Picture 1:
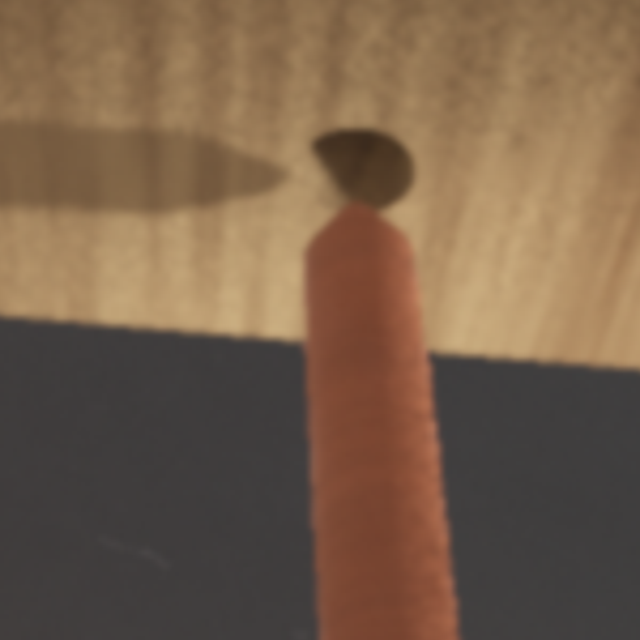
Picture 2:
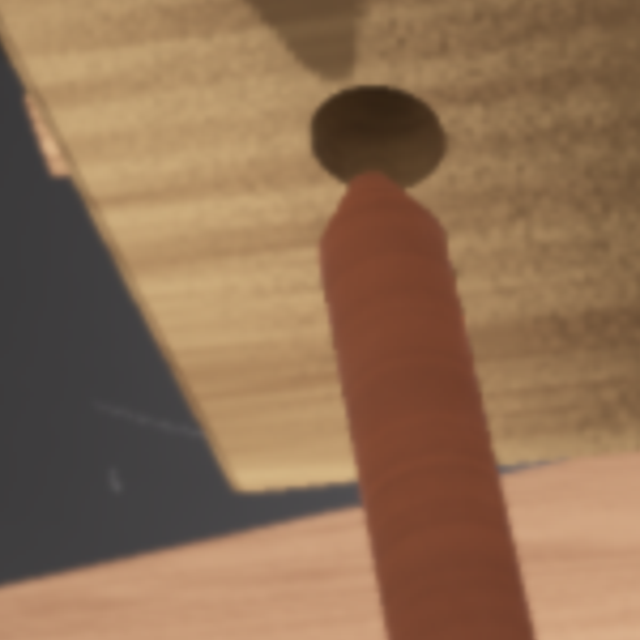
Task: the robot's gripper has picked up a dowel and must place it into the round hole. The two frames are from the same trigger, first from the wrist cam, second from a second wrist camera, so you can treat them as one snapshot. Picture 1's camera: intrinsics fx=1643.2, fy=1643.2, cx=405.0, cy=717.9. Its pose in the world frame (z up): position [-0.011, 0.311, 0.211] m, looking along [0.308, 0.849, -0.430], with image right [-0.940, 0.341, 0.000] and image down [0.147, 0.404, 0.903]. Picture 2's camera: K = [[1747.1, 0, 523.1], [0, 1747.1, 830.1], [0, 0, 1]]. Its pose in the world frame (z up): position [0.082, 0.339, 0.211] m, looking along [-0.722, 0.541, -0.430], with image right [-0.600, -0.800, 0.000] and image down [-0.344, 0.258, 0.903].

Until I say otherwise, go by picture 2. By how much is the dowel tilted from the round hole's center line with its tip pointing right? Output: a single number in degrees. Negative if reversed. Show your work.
Tip at [370, 190]
30 mm back along its center line: [452, 596]
If it were straight, that would be at [349, 600]
The difference has a component of 103.2 px right
At about 18.34 px/mm, that's 103.2 / 18.34 = 5.6 mm
Its rear end leans asin(5.6 / 30) = 11° that way, so its tip points left
Final answer: -11
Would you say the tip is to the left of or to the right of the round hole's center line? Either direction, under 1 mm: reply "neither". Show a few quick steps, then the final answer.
Tip at [370, 190], round hole at [377, 140]
Gap along the axis ≈ 4.2 mm
Pushed straight in, it lands at [372, 141]
Its miss has a component of 4.7 px left
Scale that way ≈ 16.0 px/mm
Offset = 4.7 / 16.0 = 0.3 mm
Final answer: neither
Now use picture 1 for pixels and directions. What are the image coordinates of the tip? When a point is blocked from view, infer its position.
[355, 220]
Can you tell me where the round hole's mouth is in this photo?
[356, 172]
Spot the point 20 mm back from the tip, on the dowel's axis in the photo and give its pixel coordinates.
[371, 418]
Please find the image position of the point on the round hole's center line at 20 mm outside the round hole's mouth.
[352, 399]
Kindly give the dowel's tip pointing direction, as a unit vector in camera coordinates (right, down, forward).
[-0.07, -0.81, 0.58]
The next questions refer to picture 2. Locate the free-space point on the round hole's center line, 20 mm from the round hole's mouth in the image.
[365, 393]
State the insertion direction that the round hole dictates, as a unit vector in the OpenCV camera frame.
[0.00, -0.90, 0.43]
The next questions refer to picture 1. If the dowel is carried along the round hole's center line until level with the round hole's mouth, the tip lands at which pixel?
[356, 175]
